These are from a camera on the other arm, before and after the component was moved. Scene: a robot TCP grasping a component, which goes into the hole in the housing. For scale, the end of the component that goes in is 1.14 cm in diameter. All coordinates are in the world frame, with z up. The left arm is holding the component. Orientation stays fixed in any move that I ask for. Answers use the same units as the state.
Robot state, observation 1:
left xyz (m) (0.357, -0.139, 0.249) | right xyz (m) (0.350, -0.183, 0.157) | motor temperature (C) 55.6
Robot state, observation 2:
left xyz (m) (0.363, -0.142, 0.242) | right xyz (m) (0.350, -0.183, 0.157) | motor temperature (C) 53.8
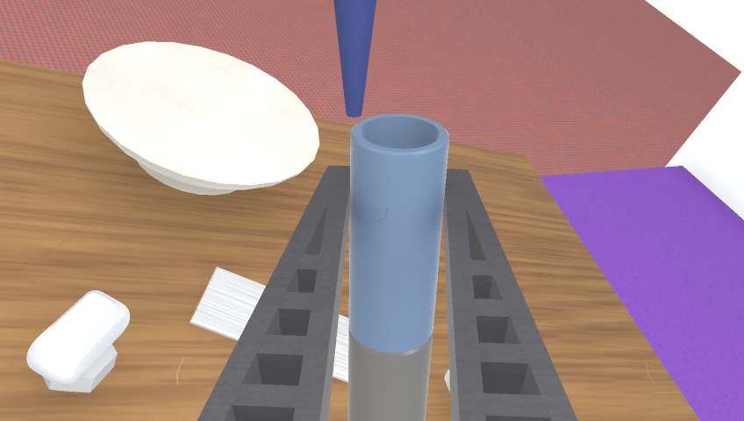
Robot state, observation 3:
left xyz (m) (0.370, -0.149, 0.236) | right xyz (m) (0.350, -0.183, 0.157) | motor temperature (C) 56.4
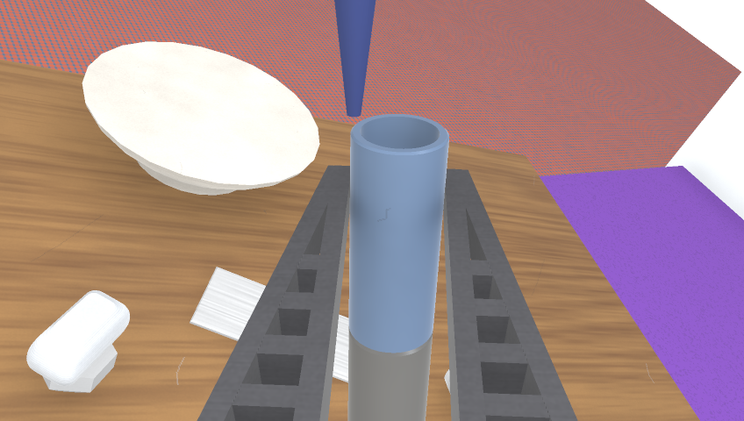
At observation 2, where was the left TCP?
(0.363, -0.142, 0.242)

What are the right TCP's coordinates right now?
(0.350, -0.183, 0.157)

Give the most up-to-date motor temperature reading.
56.4 C
